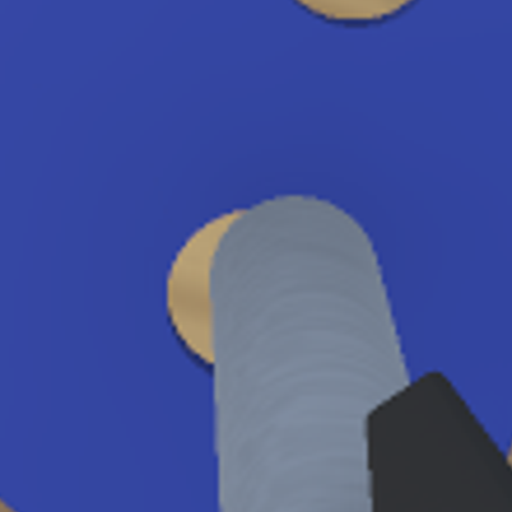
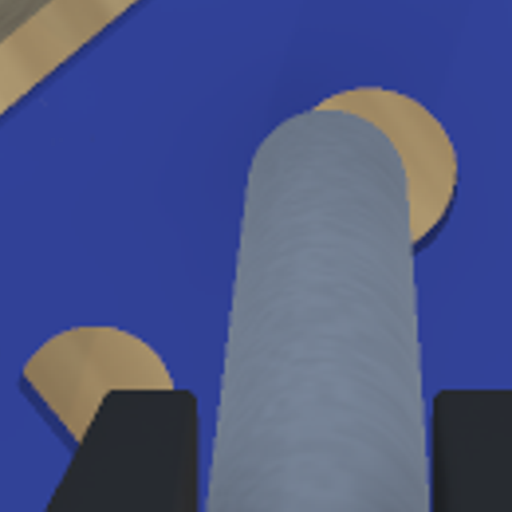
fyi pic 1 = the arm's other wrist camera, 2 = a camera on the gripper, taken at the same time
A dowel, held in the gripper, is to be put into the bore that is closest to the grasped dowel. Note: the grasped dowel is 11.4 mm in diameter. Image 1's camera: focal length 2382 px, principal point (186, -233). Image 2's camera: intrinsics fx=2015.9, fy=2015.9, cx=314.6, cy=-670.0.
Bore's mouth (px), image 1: (259, 299)
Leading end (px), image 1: (294, 278)
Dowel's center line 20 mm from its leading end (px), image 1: (311, 389)
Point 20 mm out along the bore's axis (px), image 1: (272, 417)
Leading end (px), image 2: (327, 190)
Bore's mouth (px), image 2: (369, 178)
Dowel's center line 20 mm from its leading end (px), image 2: (323, 323)
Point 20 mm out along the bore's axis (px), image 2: (375, 302)
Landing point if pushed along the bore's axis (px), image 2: (327, 182)
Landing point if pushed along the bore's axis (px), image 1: (293, 270)

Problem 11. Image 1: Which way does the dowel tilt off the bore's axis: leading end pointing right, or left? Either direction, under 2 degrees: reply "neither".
neither

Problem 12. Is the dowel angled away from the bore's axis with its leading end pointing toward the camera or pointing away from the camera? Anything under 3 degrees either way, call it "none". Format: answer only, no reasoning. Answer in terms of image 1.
none

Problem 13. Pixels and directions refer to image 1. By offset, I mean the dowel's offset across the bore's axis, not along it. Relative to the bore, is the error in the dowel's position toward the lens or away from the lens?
Toward the lens

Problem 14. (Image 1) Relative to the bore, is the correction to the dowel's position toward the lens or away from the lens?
Away from the lens

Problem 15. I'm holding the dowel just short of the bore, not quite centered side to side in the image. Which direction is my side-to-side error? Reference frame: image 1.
Rightward.

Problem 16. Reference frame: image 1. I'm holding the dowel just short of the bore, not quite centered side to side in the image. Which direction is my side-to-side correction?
Leftward.
